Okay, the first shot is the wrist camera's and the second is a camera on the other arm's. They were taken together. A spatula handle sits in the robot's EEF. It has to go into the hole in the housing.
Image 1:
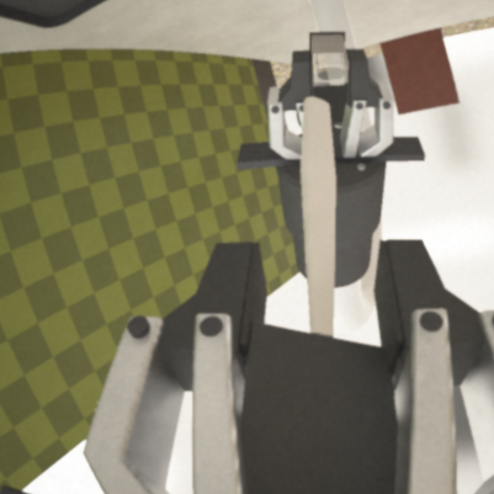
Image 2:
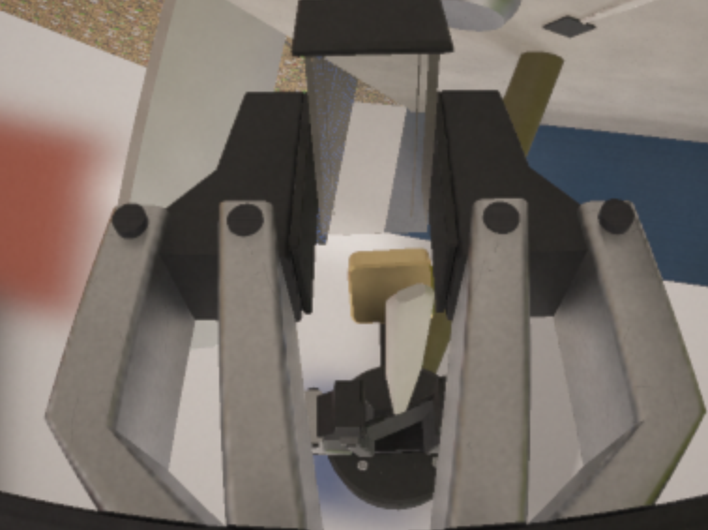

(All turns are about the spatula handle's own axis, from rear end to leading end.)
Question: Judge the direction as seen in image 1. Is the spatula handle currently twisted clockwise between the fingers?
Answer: yes
